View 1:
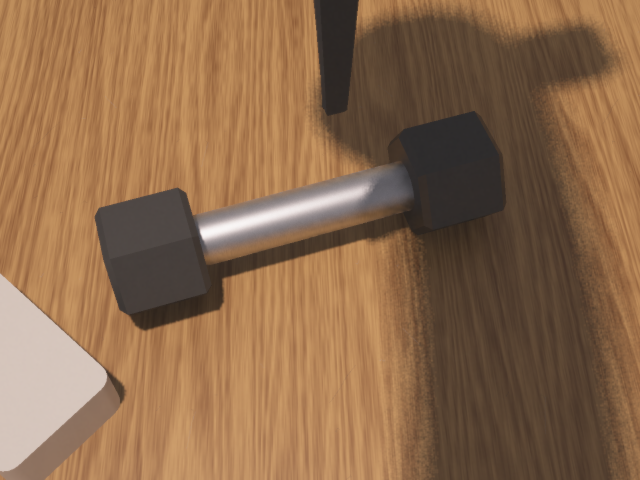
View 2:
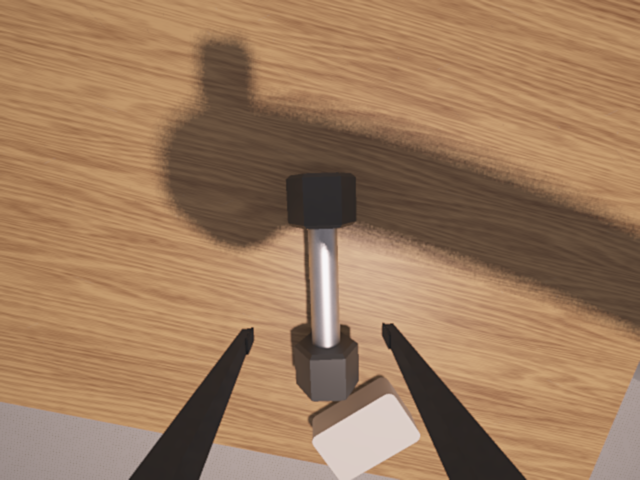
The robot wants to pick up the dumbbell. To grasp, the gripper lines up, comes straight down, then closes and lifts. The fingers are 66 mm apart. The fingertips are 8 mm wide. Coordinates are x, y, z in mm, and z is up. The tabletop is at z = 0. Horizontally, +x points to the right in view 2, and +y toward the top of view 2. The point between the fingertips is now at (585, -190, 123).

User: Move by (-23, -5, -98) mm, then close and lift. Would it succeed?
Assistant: No.

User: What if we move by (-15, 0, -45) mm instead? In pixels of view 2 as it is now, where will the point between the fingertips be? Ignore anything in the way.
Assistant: (294, 301)

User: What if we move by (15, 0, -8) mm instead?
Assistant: (346, 324)

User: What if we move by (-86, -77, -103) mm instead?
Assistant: (218, 362)

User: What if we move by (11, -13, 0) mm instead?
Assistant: (338, 354)

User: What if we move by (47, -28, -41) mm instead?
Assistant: (388, 343)

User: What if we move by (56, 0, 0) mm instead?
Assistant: (426, 330)

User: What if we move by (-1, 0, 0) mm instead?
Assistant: (315, 331)

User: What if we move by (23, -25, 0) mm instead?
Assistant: (360, 375)
